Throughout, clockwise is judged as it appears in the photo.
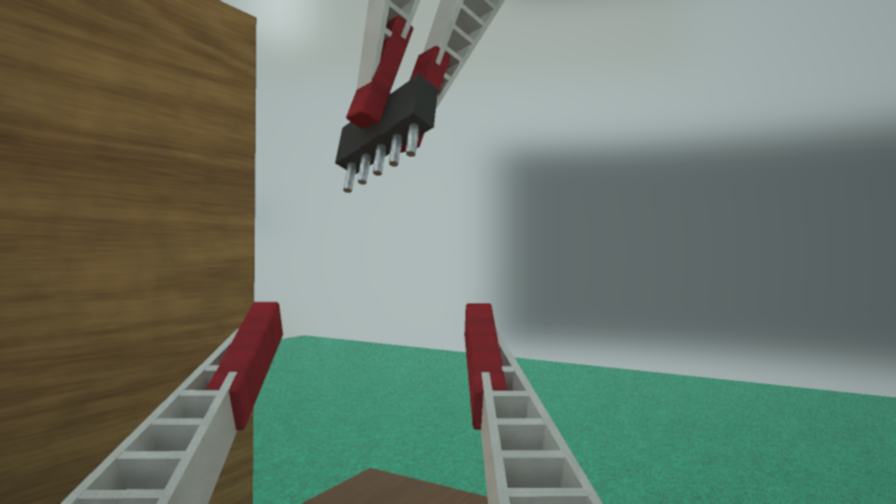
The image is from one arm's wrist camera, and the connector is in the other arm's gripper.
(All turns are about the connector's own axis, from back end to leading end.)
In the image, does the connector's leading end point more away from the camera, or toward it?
Toward
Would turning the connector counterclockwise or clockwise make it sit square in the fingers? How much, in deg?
Counterclockwise, 5°
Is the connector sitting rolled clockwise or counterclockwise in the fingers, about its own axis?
Clockwise
